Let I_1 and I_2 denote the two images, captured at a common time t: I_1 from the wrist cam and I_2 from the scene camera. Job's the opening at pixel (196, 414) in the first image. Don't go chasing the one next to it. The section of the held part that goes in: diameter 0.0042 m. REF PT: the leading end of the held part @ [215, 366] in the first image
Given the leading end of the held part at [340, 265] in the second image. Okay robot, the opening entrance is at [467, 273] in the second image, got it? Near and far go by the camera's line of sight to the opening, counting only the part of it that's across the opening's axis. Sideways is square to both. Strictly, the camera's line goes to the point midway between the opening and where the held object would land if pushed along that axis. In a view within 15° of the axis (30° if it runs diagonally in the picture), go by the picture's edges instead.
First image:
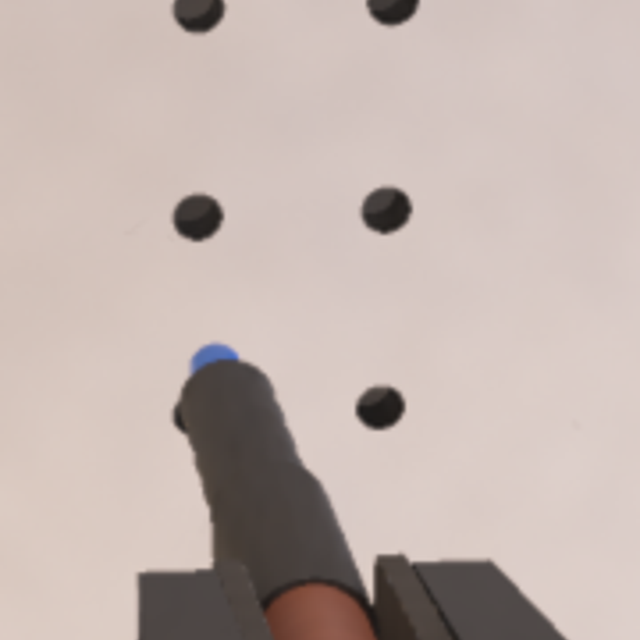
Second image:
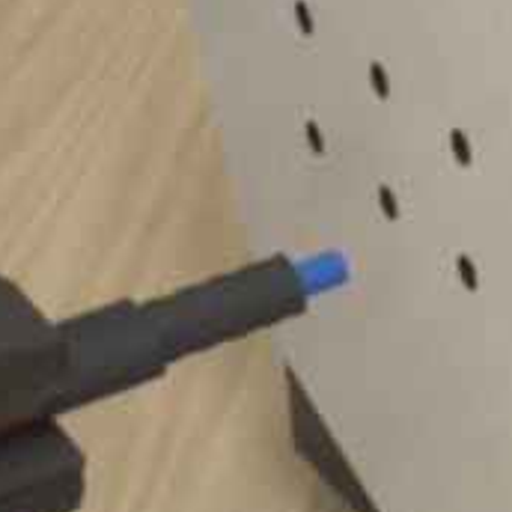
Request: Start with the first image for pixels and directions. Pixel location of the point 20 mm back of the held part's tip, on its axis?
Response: [258, 494]
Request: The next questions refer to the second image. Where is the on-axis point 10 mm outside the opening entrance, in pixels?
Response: [390, 298]
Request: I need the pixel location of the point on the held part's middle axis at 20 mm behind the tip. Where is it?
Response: [182, 323]
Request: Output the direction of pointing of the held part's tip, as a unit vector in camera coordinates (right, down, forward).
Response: [0.82, -0.36, 0.44]
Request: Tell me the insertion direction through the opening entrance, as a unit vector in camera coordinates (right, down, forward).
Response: [0.82, -0.33, 0.47]
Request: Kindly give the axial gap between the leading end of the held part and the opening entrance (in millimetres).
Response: 11
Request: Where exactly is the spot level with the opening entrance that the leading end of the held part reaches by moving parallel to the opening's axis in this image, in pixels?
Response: [423, 238]
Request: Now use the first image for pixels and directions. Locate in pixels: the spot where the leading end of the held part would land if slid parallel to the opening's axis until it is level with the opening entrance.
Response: [190, 309]
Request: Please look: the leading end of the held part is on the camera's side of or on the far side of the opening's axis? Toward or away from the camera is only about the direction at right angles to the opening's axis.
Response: Camera's side
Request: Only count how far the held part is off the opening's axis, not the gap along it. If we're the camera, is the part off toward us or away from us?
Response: toward us
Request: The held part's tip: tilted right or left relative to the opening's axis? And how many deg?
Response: 2° right
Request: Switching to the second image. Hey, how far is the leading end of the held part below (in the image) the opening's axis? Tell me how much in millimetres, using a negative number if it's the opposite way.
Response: -5
